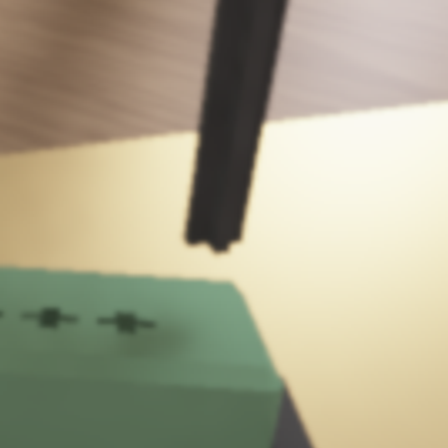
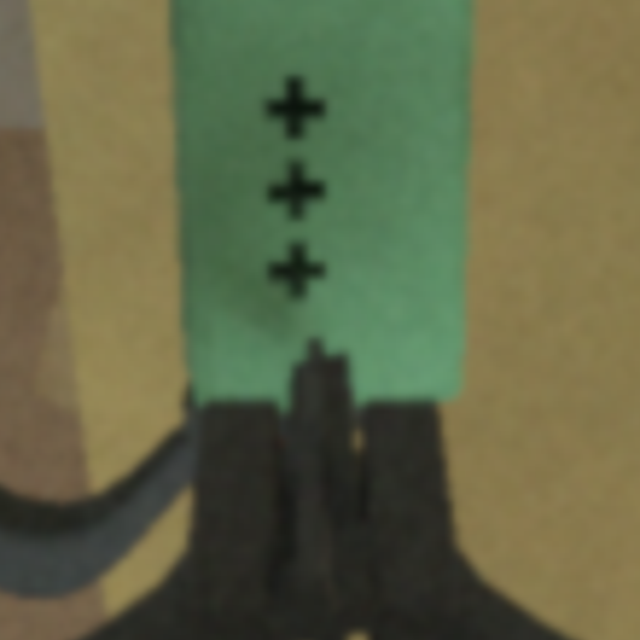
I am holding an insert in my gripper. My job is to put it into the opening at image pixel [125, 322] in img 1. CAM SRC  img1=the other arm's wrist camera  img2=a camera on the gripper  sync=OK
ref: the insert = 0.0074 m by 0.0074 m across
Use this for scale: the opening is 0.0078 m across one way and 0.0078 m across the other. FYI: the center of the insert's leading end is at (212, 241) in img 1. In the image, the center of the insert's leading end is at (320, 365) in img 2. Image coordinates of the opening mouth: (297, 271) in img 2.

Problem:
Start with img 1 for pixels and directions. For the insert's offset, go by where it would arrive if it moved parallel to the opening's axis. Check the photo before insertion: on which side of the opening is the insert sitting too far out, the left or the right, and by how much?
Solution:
The right, 10 mm
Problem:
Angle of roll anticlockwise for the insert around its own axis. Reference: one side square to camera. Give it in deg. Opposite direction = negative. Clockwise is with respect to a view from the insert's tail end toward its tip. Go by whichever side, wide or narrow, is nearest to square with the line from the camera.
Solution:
+23
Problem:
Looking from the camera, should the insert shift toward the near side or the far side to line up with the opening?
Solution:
Near side
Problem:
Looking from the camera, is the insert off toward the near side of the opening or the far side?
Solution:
Far side
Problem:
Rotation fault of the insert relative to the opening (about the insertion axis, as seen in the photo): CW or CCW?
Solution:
CCW
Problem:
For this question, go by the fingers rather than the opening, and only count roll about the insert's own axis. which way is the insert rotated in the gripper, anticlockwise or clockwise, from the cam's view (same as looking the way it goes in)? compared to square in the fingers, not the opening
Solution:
anticlockwise
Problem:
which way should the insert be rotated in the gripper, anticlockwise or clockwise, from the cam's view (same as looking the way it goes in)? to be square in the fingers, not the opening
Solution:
clockwise
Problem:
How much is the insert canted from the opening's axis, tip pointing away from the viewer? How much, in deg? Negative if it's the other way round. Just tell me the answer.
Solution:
+10
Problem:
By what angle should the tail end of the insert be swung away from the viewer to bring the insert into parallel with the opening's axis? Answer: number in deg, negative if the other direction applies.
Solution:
+10
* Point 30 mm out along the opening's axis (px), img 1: (148, 80)
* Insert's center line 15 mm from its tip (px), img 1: (231, 122)
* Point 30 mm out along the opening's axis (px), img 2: (339, 316)
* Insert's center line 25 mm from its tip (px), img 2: (321, 418)
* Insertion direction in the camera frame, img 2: [-0.18, -0.33, 0.93]
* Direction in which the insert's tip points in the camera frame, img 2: [-0.01, -0.33, 0.94]
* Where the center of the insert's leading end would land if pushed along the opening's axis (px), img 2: (306, 345)
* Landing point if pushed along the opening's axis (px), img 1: (200, 324)
